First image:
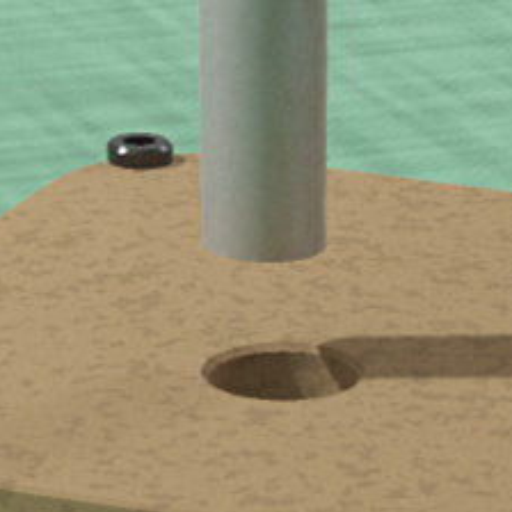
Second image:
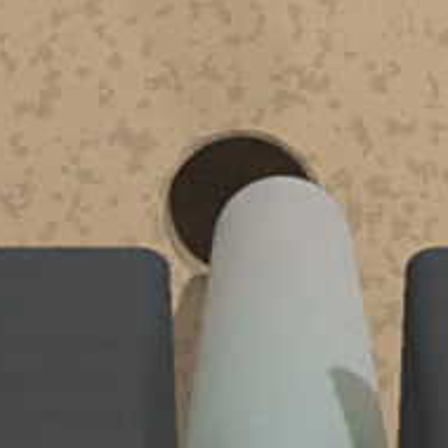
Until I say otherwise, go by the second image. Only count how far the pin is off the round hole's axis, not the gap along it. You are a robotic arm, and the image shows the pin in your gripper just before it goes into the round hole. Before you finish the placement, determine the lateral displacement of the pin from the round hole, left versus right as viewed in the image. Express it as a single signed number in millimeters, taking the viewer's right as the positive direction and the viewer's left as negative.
+3 mm
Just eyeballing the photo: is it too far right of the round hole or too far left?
It's too far right.
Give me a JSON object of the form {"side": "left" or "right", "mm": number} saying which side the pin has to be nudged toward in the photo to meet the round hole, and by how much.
{"side": "left", "mm": 3}
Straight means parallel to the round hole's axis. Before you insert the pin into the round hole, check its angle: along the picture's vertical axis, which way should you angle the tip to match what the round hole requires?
Down
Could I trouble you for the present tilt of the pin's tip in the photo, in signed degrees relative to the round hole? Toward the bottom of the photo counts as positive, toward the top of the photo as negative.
-2°
